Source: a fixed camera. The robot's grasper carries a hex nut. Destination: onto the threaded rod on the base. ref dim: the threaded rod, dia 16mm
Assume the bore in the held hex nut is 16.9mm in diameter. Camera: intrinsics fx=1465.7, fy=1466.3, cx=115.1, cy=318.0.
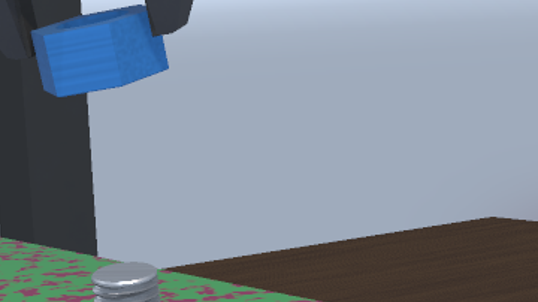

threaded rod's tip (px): (124, 271)
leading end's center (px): (105, 80)
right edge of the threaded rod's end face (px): (155, 268)
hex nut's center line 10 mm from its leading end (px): (96, 35)
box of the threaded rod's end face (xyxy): [93, 261, 154, 282]
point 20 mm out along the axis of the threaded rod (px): (114, 188)
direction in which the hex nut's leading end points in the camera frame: [0.21, 0.93, 0.30]
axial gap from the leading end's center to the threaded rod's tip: 44.7 mm
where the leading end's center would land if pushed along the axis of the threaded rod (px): (126, 270)
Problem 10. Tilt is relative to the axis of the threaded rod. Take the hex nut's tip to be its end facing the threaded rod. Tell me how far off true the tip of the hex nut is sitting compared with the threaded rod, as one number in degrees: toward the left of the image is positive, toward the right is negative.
-6°
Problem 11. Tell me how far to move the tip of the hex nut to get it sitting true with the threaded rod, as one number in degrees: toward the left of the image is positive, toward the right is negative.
6°
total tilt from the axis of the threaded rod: 7 degrees
